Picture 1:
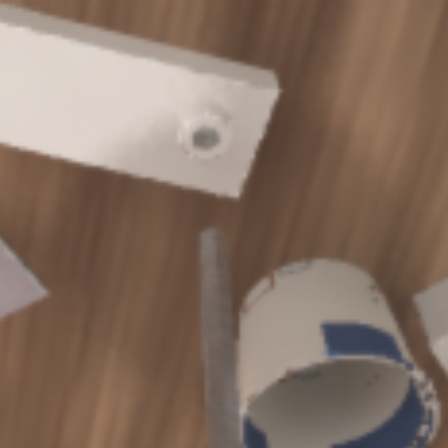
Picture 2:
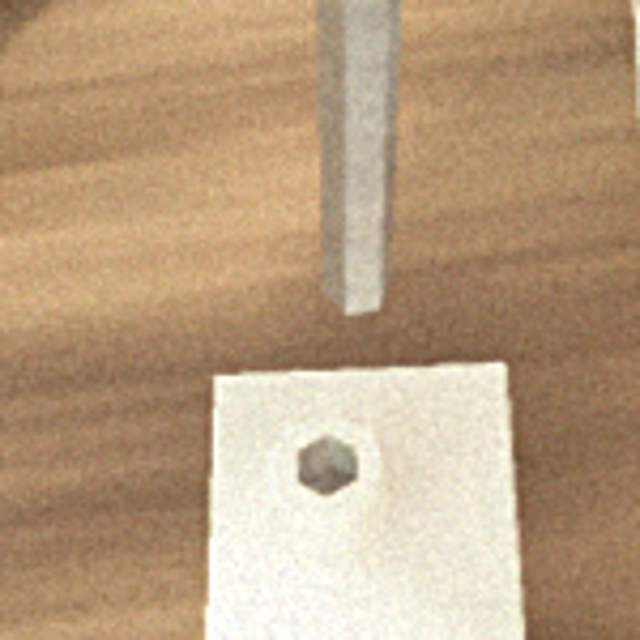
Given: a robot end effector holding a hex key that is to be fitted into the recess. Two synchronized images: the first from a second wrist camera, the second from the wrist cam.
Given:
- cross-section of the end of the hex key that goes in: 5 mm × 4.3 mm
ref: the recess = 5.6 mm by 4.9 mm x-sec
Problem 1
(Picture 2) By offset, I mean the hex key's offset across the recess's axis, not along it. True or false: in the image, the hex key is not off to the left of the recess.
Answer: True
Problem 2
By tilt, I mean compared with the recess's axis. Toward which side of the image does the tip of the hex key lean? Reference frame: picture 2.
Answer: Left
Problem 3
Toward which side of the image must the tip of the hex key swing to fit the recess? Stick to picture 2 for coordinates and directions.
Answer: Right
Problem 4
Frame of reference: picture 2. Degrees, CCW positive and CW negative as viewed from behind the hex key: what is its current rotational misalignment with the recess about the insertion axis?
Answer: -20°
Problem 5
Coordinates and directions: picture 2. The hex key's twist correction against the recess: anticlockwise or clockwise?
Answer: The twist correction is anticlockwise.
